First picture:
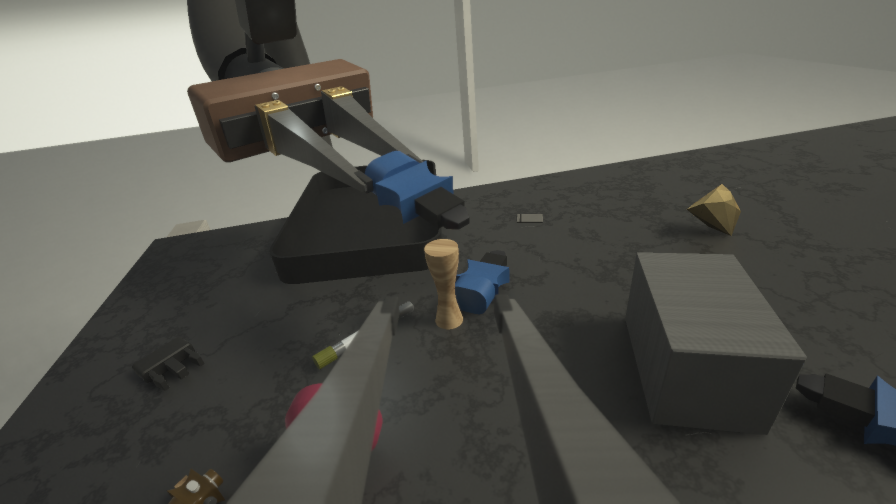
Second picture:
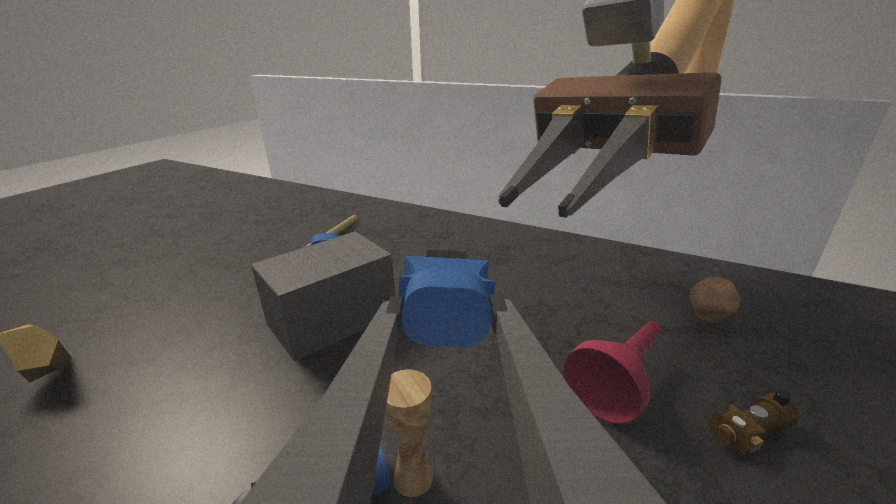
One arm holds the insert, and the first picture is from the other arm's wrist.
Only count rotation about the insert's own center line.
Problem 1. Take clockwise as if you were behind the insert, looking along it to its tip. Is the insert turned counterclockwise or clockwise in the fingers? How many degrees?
4° clockwise
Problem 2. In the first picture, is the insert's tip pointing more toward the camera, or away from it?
Toward
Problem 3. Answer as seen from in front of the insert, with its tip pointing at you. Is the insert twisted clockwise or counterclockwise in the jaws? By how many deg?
4° counterclockwise
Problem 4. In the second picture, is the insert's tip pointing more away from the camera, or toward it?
Away
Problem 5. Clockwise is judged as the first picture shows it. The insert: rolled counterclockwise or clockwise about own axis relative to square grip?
Counterclockwise
